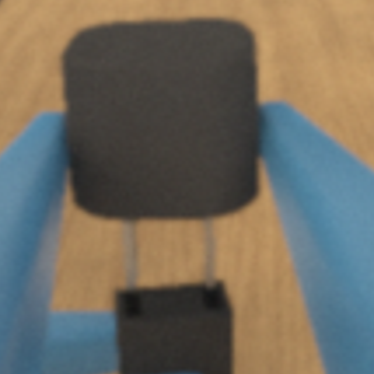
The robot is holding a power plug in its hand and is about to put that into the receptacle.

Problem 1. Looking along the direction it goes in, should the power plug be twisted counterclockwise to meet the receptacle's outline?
Yes.
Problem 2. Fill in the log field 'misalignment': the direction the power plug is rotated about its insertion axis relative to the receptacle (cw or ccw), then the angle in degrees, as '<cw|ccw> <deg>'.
cw 9
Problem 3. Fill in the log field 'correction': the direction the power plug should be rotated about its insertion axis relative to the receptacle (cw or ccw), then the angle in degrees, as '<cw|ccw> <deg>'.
ccw 9
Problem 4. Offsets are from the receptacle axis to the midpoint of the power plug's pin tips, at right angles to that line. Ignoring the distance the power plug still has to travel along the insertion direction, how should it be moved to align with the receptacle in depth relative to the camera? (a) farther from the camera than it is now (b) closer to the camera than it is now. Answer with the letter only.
b
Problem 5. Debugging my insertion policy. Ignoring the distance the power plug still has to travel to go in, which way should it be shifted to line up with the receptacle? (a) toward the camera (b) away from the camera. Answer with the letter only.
a
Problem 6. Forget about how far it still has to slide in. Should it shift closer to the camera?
Yes
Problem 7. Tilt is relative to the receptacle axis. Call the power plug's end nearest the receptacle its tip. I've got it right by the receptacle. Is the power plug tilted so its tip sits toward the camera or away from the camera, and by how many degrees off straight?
Tip toward the camera, 2°
